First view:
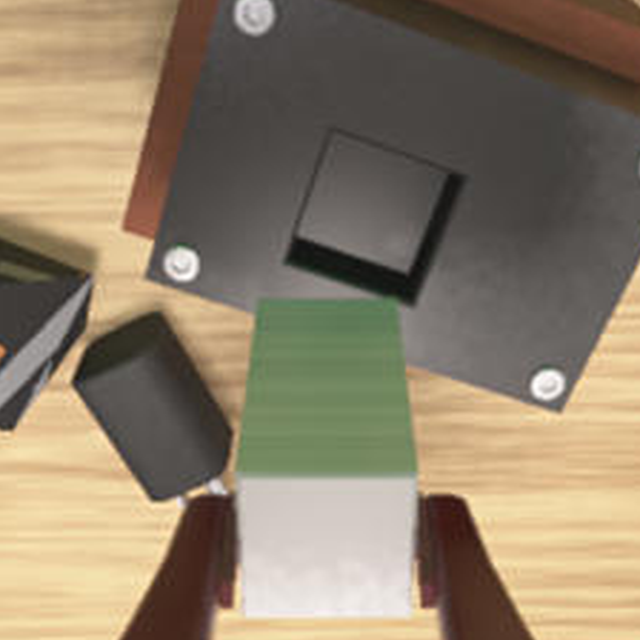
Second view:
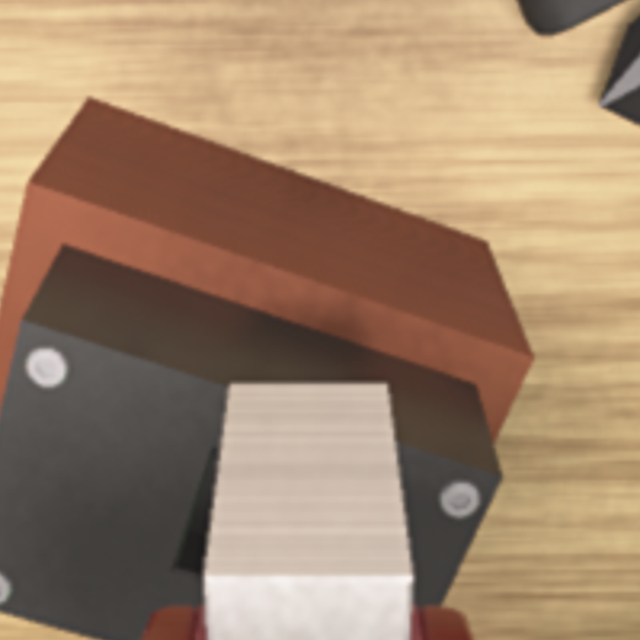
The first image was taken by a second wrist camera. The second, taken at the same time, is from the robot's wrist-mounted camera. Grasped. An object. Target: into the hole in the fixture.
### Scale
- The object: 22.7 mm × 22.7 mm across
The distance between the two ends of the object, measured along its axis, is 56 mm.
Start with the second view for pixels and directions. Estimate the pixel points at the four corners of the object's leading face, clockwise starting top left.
(234, 386), (382, 386), (377, 518), (239, 518)
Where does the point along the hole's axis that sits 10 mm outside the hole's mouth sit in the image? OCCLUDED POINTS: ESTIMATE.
(259, 563)
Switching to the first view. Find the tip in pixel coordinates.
(326, 361)
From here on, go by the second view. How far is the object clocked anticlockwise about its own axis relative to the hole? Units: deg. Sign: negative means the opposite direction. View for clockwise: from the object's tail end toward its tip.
19.3
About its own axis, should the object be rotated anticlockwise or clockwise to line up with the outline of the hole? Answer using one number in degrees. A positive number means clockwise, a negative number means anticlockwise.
19.3
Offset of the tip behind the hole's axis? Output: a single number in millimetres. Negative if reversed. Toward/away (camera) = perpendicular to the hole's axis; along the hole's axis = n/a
-20.2
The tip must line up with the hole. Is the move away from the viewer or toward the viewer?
Away
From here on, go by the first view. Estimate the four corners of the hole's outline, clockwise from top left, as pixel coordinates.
(332, 131), (464, 179), (412, 303), (287, 261)
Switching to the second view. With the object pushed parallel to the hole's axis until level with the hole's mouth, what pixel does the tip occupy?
(308, 421)
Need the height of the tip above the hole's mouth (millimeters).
12.1 mm
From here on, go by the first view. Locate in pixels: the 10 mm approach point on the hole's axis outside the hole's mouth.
(376, 241)
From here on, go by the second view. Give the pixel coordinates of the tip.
(308, 454)
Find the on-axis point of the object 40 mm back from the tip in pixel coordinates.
(308, 592)
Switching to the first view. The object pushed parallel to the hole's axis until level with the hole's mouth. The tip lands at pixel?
(326, 331)
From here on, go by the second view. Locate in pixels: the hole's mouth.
(261, 533)
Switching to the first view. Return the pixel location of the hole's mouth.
(374, 221)
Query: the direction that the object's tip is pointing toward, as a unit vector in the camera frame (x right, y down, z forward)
[0.00, -0.56, 0.83]
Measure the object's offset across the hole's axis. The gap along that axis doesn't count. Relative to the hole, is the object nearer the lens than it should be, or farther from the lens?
Farther
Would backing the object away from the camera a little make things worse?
Yes
